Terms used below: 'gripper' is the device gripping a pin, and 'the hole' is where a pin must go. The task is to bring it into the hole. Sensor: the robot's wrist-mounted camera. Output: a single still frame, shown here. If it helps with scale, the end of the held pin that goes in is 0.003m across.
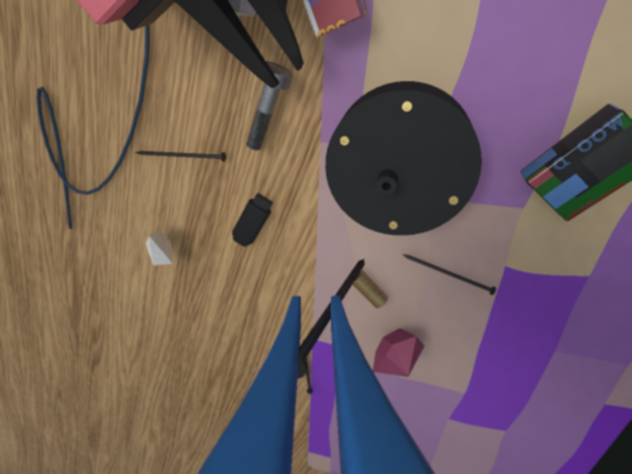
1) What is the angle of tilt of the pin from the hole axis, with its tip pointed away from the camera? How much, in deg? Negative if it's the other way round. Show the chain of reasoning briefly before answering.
Tip at [363, 259]
50 mm back along its center line: [320, 325]
If it were straight, that would be at [344, 357]
The difference has a component of 22.0 px toward the camera
At about 2.47 px/mm, that's 22.0 / 2.47 = 8.9 mm
Its tail end leans asin(8.9 / 50) = 10° that way, so its tip points away from the camera
So: 10
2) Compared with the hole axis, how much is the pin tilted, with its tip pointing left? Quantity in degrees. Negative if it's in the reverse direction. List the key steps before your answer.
Tip at [363, 259]
50 mm back along its center line: [320, 325]
If it were straight, that would be at [344, 357]
The difference has a component of 28.3 px left
At about 3.55 px/mm, that's 28.3 / 3.55 = 8.0 mm
Its tail end leans asin(8.0 / 50) = 9° that way, so its tip points right
So: -9
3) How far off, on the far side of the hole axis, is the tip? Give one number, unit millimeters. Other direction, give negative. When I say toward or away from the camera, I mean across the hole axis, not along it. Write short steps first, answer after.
Tip at [363, 259], hole at [386, 186]
Gap along the axis ≈ 69.7 mm
Pushed straight in, it lands at [378, 187]
Its miss has a component of 2.3 px away from the camera
Scale that way ≈ 1.7 px/mm
Offset = 2.3 / 1.7 = 1.4 mm
So: 1.4
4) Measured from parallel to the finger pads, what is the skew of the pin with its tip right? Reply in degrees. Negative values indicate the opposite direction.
21
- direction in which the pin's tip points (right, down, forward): [0.35, -0.32, 0.88]
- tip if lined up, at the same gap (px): [374, 258]
